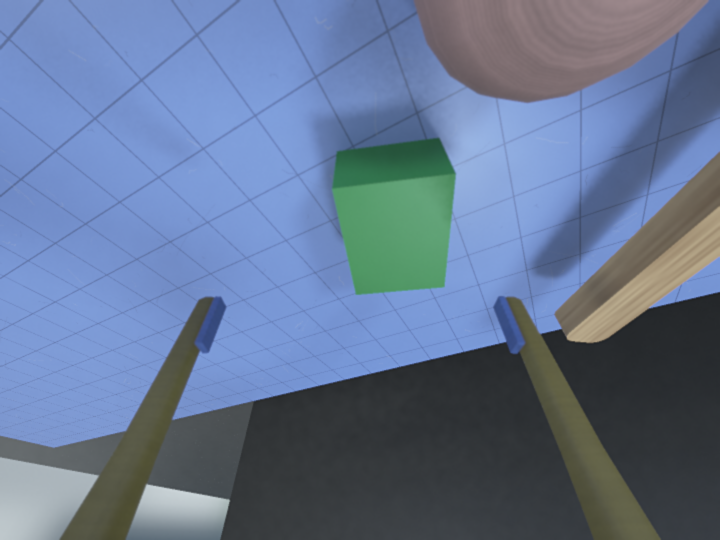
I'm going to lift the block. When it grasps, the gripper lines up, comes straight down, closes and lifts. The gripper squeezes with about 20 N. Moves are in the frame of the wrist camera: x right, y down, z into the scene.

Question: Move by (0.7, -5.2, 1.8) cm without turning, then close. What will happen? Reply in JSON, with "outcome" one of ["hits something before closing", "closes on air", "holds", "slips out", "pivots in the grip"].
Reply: {"outcome": "holds"}

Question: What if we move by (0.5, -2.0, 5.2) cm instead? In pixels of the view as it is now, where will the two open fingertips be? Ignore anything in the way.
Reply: (280, 251) and (457, 251)

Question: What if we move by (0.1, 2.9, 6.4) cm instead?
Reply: (279, 341) and (444, 341)
